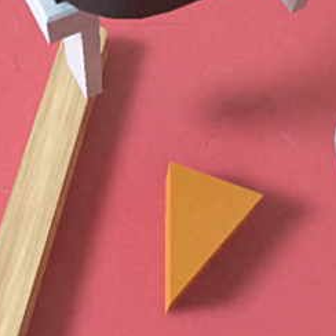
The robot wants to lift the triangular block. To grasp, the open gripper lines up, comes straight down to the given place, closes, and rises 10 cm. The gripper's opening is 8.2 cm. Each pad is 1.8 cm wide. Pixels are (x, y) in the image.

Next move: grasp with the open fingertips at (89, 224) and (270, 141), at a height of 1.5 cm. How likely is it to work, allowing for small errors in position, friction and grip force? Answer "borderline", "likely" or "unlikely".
borderline
